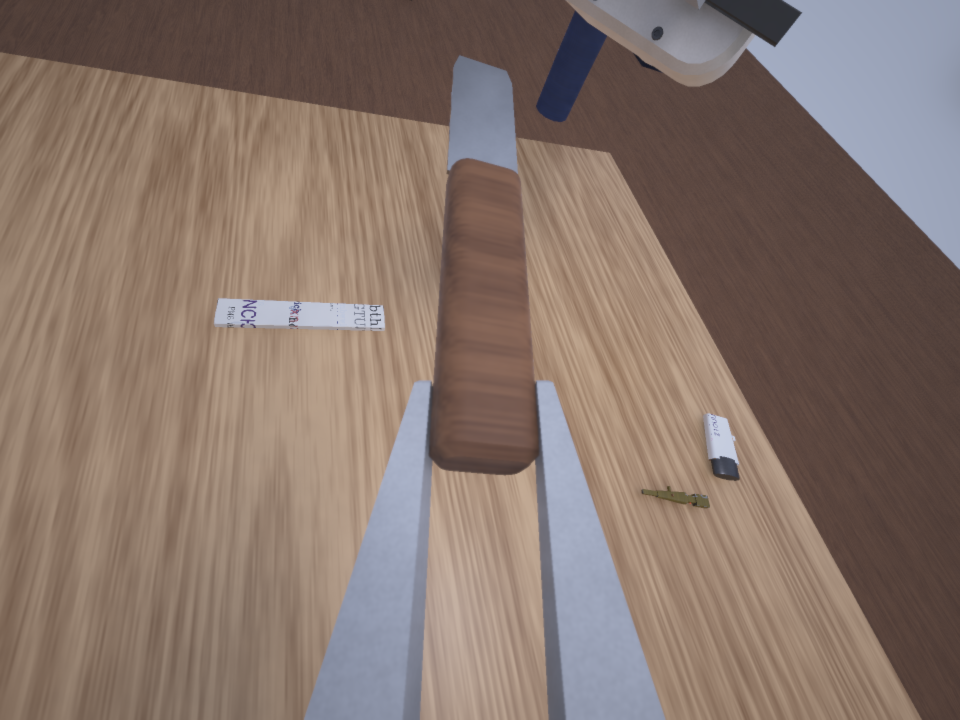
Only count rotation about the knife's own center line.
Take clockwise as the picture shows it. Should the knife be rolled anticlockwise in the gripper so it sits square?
yes
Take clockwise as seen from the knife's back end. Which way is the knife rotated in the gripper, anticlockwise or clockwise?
clockwise
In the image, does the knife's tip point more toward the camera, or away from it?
away
